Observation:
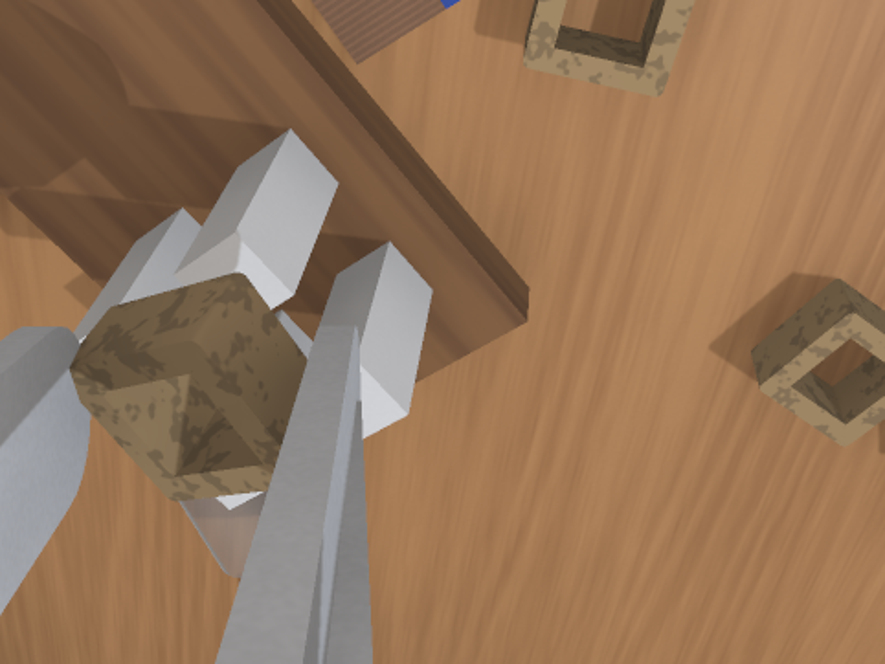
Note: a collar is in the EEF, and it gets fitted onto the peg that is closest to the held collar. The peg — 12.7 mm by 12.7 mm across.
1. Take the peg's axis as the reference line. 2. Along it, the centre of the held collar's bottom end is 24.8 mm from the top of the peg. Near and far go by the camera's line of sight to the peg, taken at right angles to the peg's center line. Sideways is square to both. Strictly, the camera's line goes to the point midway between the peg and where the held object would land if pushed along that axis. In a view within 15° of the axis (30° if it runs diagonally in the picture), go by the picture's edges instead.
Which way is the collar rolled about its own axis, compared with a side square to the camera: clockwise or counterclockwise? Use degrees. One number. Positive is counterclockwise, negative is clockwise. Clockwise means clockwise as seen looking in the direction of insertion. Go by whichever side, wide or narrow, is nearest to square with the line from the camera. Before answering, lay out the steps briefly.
Across its leading end, its midline runs from [171, 288] to [277, 423]
Square to the camera, that would run from [145, 308] to [306, 408]
So it's rolled about 31° clockwise
=> -31

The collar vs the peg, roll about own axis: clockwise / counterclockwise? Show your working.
Across its leading end, its midline runs from [171, 288] to [277, 423]
Matched to the peg, that would run from [160, 293] to [288, 420]
So it's rolled about 10° clockwise
=> Clockwise

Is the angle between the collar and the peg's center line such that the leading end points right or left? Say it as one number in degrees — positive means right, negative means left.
7

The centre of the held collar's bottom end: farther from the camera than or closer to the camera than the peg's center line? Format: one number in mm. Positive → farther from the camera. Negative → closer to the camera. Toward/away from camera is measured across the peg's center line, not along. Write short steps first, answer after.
Leading end at [226, 358], peg at [233, 285]
Gap along the axis ≈ 24.8 mm
Pushed straight on, it lands at [275, 253]
Its miss has a component of 46.7 px closer to the camera
Scale that way ≈ 5.62 px/mm
Offset = 46.7 / 5.62 = 8.3 mm
=> -8.3

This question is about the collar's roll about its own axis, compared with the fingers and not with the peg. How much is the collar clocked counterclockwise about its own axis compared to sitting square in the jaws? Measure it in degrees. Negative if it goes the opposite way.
30

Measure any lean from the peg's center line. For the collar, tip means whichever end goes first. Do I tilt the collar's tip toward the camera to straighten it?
No.

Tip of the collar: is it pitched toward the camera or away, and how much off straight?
Toward, 12°

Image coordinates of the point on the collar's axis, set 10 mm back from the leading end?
[188, 418]

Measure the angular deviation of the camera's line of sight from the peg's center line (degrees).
37 degrees

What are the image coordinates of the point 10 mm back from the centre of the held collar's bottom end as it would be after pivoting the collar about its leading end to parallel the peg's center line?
[202, 412]
